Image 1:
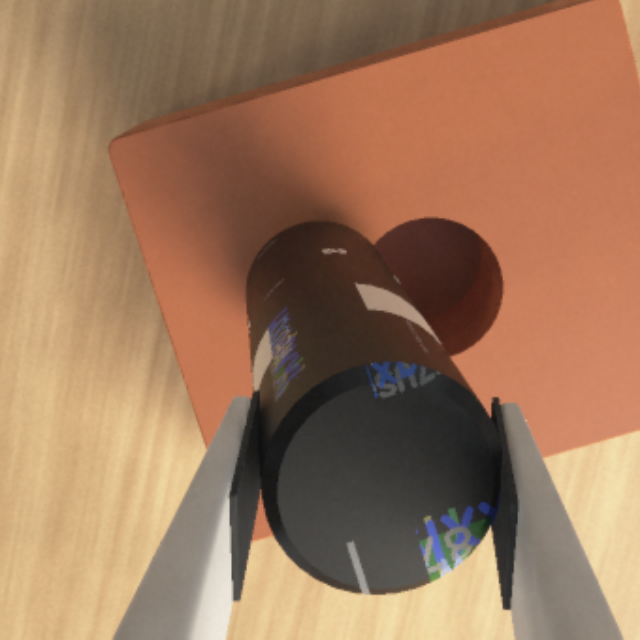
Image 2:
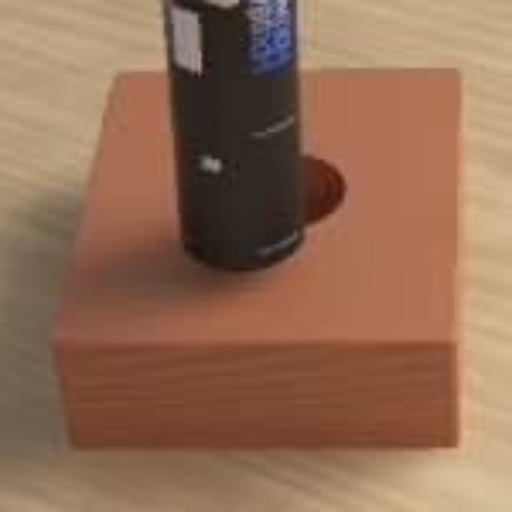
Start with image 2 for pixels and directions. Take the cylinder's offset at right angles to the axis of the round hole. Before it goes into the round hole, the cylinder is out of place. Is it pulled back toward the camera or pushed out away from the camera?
Pulled back

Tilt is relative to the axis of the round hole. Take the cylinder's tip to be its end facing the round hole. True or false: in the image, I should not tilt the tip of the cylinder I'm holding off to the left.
True

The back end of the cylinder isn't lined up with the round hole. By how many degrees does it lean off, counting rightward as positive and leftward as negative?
+2°

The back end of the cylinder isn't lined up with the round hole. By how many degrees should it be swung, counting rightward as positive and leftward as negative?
-2°

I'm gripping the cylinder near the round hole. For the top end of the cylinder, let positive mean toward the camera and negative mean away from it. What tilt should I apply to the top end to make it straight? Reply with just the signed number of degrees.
5

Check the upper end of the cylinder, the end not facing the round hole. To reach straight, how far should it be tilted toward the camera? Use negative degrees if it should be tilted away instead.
5°

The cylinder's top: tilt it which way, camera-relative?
Toward the camera.

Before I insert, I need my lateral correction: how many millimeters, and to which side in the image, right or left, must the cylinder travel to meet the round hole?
9.9 mm, right

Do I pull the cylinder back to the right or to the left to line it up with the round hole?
right
